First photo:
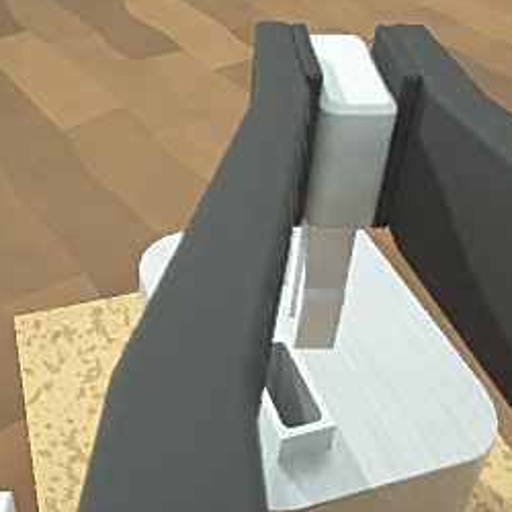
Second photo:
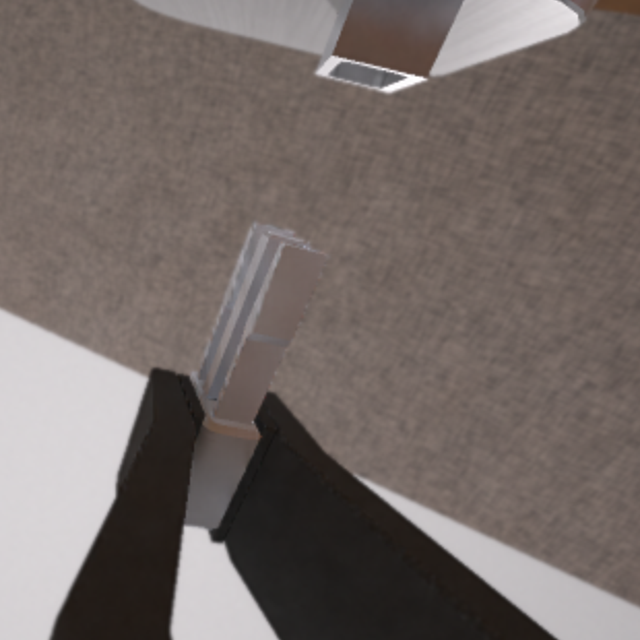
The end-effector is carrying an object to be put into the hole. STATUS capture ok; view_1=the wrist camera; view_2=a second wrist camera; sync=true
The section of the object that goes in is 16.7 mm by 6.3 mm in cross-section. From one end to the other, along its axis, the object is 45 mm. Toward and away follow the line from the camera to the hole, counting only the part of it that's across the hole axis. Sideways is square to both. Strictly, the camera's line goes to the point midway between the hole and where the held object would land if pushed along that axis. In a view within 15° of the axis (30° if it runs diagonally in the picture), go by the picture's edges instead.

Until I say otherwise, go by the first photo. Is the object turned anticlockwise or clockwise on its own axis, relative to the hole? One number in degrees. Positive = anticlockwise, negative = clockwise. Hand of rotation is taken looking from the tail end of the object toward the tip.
-16.1

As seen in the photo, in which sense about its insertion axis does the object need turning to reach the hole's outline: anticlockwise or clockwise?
anticlockwise

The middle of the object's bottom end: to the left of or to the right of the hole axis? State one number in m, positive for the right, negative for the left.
0.0019

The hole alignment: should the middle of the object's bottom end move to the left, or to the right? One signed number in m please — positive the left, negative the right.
0.0019

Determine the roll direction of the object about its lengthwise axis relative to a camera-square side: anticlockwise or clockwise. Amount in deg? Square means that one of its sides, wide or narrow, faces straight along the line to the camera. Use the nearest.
Anticlockwise, 15.3°

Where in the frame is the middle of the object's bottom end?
[306, 312]

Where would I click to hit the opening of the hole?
[284, 382]

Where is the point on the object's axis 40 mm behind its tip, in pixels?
[340, 100]

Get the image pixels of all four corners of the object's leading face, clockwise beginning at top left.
[281, 278], [318, 279], [334, 349], [293, 348]

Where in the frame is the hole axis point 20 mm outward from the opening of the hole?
[295, 302]

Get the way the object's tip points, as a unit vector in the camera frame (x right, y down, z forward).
[-0.02, 0.84, 0.54]

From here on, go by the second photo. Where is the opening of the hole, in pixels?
[363, 76]

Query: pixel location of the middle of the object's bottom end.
[288, 237]

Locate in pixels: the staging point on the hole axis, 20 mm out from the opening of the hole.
[293, 243]

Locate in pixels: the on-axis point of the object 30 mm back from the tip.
[212, 422]

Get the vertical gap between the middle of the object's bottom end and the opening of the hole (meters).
0.0192 m

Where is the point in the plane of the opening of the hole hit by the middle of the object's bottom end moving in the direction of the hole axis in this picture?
[355, 72]

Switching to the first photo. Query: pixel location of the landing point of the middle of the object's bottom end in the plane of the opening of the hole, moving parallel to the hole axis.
[294, 388]

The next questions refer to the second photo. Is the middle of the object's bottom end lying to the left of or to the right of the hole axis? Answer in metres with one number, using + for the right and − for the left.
-0.0010

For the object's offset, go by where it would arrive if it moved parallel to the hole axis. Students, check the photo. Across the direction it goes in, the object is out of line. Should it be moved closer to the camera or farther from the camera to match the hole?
Farther

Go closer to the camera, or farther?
Farther.
